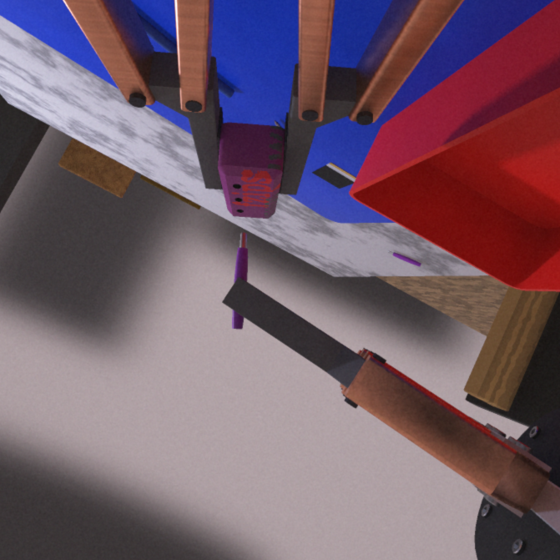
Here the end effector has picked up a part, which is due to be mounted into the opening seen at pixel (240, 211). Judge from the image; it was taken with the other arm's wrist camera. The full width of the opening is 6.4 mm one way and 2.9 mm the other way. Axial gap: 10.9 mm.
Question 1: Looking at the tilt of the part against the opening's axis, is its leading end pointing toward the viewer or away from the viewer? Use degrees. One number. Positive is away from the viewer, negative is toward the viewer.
0
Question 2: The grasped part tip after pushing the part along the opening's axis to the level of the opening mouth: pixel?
(246, 205)
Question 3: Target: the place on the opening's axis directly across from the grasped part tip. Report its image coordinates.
(238, 237)
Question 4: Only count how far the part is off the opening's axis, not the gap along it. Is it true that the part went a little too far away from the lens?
No
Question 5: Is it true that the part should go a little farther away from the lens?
Yes
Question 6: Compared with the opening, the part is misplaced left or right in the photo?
Right
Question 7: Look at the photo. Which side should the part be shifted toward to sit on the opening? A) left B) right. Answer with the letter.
A
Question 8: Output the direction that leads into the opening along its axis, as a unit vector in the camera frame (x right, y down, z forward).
[0.06, -0.99, 0.10]
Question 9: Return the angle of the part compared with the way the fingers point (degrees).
60 degrees
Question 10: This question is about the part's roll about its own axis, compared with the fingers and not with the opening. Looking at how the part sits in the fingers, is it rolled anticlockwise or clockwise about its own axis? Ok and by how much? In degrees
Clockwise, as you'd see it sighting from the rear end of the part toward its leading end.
Unclear from this view: somewhere between 12 degrees clockwise and 19 degrees anticlockwise. I'd look again from closer, or from another side.
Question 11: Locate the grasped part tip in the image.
(244, 233)
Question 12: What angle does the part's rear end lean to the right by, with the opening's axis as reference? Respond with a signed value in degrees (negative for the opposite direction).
0
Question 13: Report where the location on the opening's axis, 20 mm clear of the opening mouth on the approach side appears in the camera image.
(236, 260)
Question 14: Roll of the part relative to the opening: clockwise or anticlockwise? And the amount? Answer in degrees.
Unclear from this view: probably between 12 degrees clockwise and 20 degrees anticlockwise. A closer look or another angle would help.
